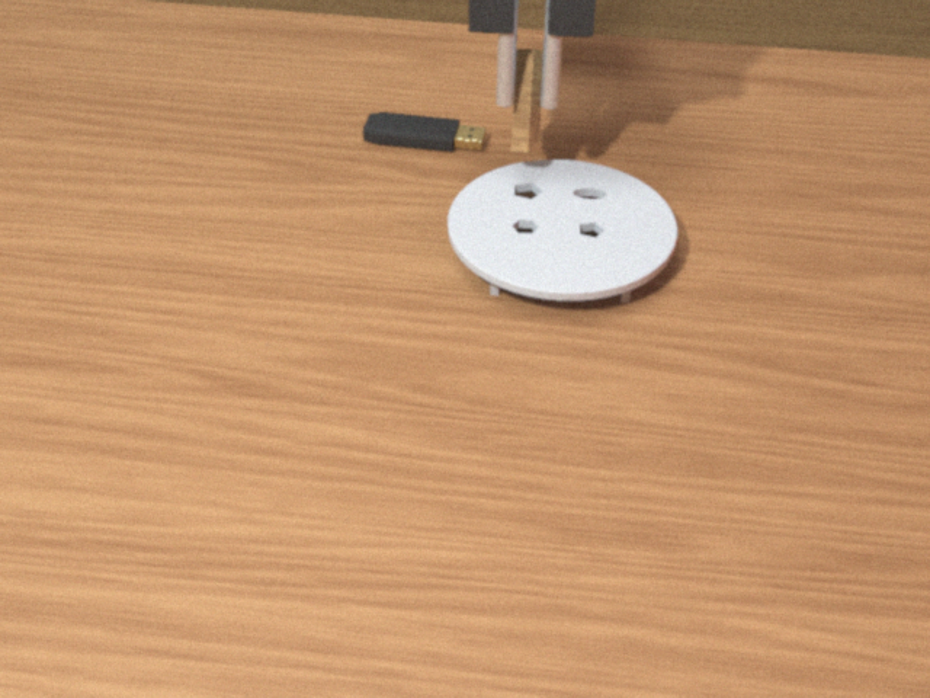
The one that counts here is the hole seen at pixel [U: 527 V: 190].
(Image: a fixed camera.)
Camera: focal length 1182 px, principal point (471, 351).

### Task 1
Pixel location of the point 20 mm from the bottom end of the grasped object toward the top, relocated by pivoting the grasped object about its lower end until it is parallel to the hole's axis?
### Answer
(525, 107)

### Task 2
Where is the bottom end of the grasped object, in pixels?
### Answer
(523, 151)

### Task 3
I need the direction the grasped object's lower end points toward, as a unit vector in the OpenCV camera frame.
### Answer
[-0.05, 0.99, 0.15]

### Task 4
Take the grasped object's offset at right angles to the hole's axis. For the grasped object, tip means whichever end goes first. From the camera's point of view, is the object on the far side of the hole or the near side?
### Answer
The far side

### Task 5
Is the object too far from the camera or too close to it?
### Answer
Too far from the camera, by 9.6 mm.

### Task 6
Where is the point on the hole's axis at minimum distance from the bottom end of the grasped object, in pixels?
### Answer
(528, 165)

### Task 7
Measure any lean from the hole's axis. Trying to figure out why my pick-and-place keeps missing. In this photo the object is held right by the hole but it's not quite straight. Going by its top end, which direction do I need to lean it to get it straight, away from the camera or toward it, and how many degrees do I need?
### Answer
Toward the camera, 33°

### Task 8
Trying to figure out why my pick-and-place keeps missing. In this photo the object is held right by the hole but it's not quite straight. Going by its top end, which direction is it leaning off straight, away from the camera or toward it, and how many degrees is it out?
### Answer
Away from the camera, 33°

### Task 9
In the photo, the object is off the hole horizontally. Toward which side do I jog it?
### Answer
The right side

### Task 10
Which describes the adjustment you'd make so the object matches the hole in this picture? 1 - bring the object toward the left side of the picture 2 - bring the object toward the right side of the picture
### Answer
2

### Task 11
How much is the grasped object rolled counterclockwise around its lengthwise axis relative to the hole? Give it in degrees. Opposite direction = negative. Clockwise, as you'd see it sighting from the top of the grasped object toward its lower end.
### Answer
0

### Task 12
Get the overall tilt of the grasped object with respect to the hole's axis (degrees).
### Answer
33
